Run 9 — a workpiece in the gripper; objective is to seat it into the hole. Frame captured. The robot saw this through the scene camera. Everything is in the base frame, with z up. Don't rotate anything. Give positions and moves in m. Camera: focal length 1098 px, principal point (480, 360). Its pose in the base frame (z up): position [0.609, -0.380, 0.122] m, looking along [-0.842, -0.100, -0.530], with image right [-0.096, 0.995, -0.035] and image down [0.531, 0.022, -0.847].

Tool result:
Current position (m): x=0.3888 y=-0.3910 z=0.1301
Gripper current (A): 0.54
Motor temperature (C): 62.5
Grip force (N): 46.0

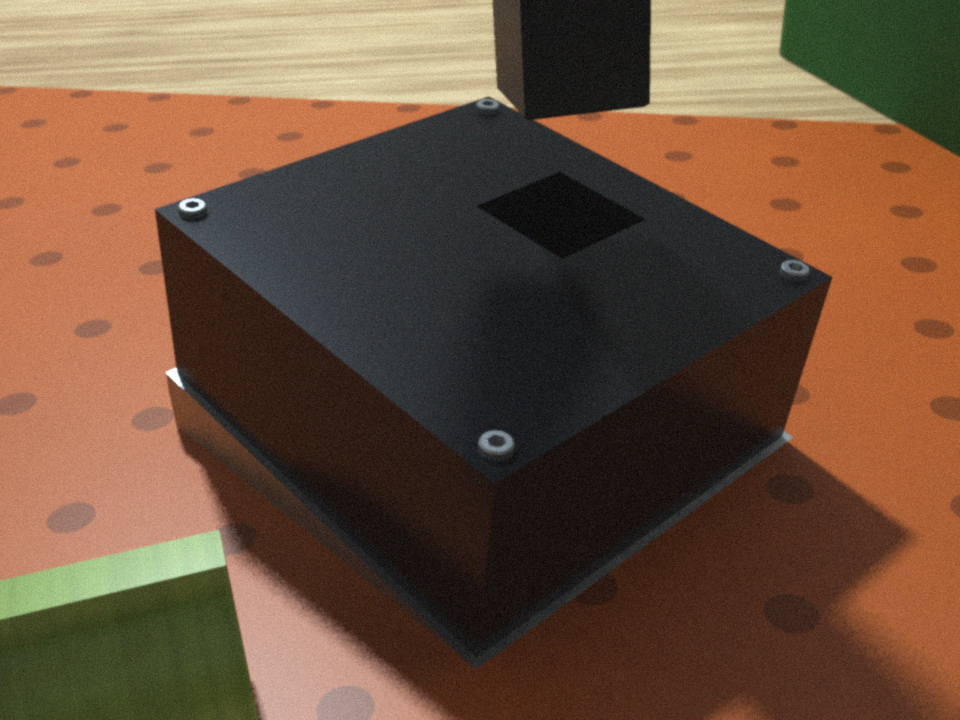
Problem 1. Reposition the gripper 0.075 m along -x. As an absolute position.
x=0.3138 y=-0.3910 z=0.1301

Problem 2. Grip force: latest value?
46.0 N
